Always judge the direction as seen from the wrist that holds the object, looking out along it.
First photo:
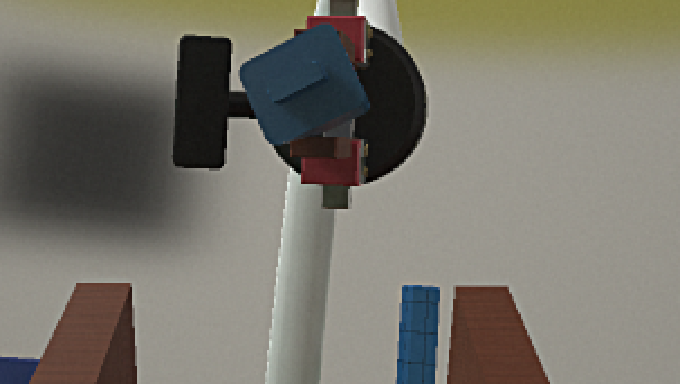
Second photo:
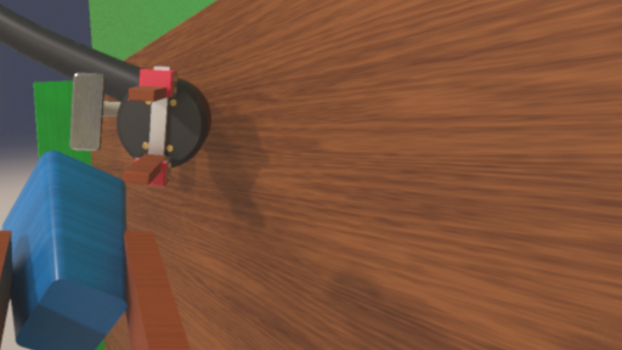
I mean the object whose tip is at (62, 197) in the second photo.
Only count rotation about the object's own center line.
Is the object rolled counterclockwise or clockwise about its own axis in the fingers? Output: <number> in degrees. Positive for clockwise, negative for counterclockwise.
27
